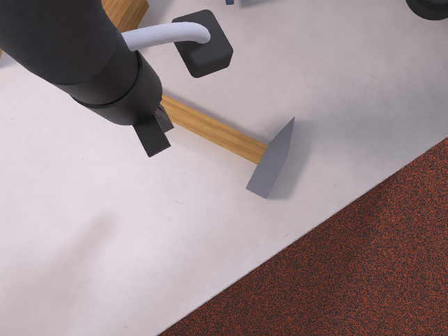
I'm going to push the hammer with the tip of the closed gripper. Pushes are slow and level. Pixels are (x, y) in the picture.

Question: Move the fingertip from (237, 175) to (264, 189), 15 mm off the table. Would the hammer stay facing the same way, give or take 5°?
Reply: No.
